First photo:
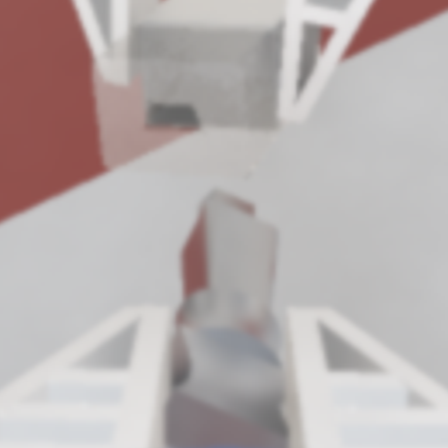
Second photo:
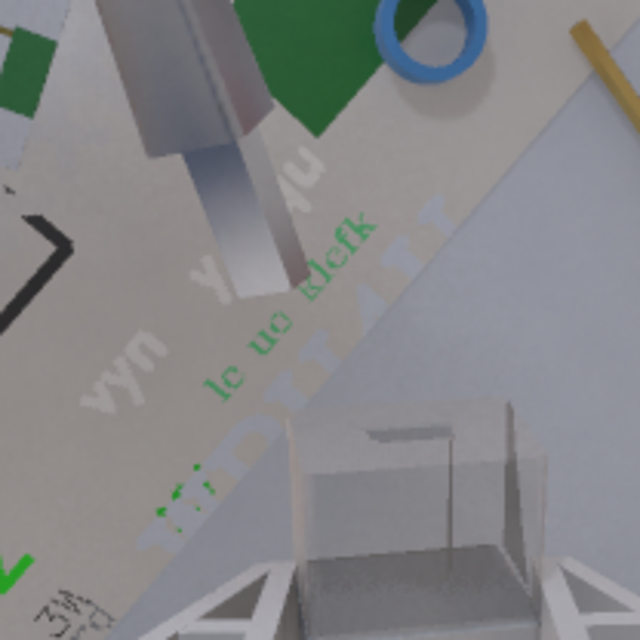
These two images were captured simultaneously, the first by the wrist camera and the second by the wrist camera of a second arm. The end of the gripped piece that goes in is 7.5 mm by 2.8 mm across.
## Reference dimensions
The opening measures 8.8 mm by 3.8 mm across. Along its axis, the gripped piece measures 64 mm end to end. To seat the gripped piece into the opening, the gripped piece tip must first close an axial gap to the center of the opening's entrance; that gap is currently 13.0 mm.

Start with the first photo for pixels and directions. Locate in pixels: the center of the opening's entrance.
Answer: (171, 118)
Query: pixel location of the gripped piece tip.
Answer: (229, 204)
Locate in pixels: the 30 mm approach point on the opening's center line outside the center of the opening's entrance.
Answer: (87, 209)
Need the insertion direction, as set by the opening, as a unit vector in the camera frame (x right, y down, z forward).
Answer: [0.30, -0.39, 0.87]
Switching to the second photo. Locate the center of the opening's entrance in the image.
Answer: (411, 432)
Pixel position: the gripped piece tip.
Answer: (271, 287)
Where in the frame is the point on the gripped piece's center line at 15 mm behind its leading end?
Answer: (213, 136)
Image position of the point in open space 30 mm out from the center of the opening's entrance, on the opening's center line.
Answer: (410, 104)
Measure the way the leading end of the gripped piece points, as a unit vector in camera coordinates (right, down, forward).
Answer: [0.28, 0.83, 0.49]
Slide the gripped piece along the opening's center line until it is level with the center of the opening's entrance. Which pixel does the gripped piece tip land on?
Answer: (277, 417)
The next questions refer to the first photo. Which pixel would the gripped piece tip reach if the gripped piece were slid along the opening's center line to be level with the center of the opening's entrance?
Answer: (257, 165)
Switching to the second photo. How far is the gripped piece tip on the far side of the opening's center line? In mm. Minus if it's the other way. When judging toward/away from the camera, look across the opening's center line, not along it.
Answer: 4.9
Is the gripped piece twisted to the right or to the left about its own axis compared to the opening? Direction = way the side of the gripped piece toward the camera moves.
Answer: Left
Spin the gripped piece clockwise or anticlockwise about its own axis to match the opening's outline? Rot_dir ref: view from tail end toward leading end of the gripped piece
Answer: Anticlockwise
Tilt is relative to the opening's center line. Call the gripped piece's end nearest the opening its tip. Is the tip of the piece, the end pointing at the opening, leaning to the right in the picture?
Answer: Yes
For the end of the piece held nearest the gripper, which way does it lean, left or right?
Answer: left
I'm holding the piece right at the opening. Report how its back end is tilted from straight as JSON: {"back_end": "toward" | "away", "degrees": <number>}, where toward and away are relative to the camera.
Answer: {"back_end": "toward", "degrees": 9}
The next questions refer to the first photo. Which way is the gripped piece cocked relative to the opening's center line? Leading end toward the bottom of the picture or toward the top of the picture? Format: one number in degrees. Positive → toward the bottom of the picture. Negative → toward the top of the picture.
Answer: 8
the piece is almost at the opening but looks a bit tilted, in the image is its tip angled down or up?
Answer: its tip is angled down.
